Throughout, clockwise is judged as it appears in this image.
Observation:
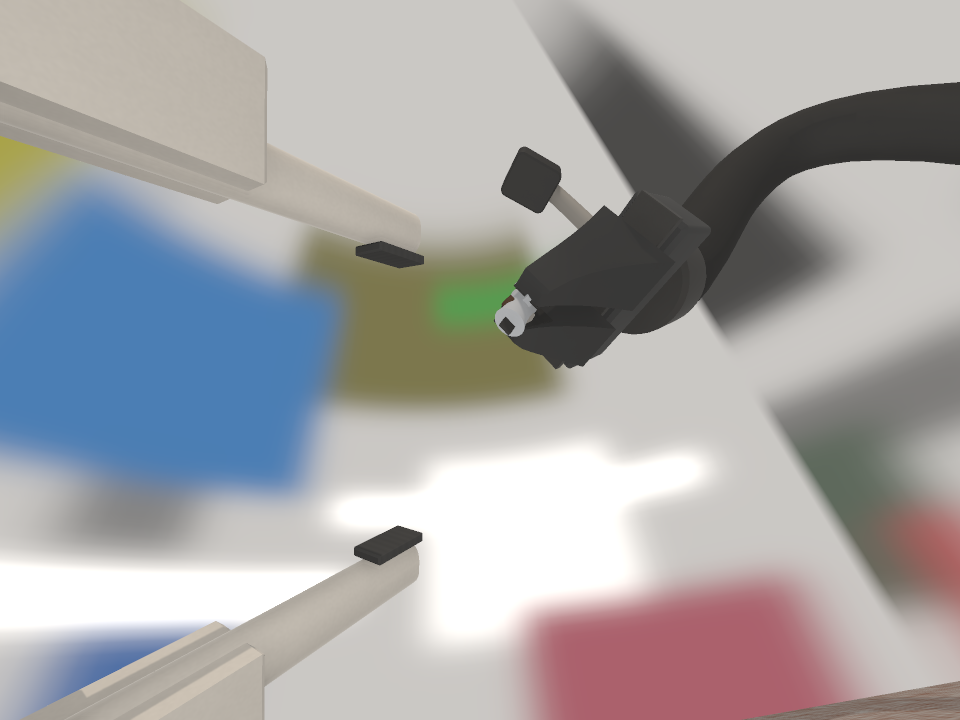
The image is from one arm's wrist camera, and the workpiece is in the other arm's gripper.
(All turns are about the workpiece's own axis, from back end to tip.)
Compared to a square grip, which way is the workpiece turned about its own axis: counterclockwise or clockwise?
clockwise
